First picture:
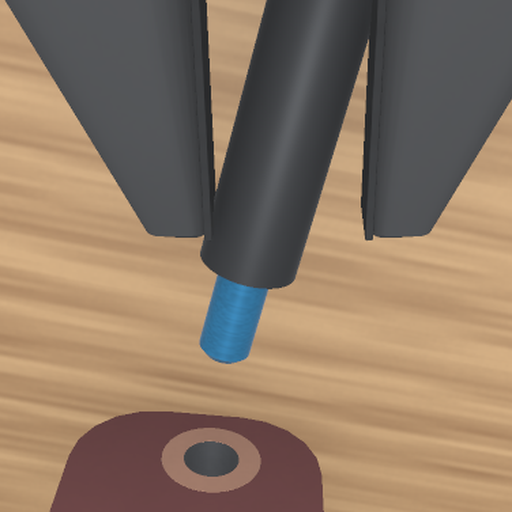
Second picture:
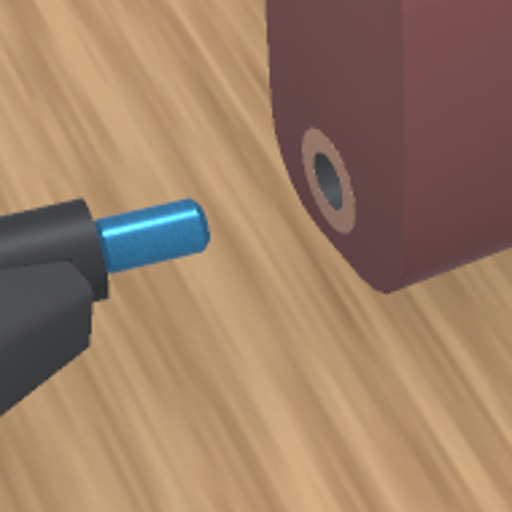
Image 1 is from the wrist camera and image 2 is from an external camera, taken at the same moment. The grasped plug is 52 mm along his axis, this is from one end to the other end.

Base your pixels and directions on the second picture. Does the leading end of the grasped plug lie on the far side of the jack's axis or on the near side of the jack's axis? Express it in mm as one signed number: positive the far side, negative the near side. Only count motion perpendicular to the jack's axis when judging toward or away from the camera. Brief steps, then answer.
The second picture: tip at (204, 223), jack at (328, 181)
The first picture: tip at (222, 353), jack at (211, 458)
Let g be the gap along the axis, d the offset away from the second picture's camera, and s the offset downward in the second picture
s ≈ -0.1 mm
In the second picture it looks 12.9 mm out along the axis: 0.93 g + 0.35 d = 12.9
In the first picture it looks 0.3 mm across the axis (right is positive): 0.76 d - 0.65 s = 0.3
Solving: g = 13.8 mm, d = 0.3 mm
=> +0.3

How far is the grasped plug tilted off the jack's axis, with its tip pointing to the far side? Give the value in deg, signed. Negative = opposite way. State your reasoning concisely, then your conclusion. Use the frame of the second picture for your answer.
Tip at (204, 223)
10 mm back along its center line: (104, 246)
If it were straight, that would be at (110, 255)
The difference has a component of 3.6 px to the far side
At about 2.73 px/mm, that's 3.6 / 2.73 = 1.3 mm
Its tail end leans asin(1.3 / 10) = 7° that way, so its tip points to the near side
=> -7

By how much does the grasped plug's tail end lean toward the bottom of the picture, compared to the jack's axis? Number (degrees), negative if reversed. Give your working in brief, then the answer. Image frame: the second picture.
Tip at (204, 223)
10 mm back along its center line: (104, 246)
If it were straight, that would be at (110, 255)
The difference has a component of 10.7 px toward the top of the picture
At about 10.41 px/mm, that's 10.7 / 10.41 = 1.0 mm
Its tail end leans asin(1.0 / 10) = 6° that way, so its tip points toward the bottom of the picture
=> -6

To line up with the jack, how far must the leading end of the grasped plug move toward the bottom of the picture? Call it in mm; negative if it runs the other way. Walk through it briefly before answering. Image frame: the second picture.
Tip at (204, 223), jack at (328, 181)
Gap along the axis ≈ 13.7 mm
Pushed straight in, it lands at (327, 180)
Its miss has a component of 1.1 px toward the top of the picture
Scale that way ≈ 10.0 px/mm
Offset = 1.1 / 10.0 = 0.1 mm
=> +0.1
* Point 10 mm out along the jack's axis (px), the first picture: (217, 383)
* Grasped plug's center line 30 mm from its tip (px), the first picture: (297, 90)
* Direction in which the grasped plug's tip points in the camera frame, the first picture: [-0.26, 0.90, 0.35]
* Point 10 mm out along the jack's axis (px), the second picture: (239, 212)
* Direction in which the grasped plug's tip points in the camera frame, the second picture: [0.92, -0.26, 0.31]
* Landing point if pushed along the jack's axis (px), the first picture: (213, 458)
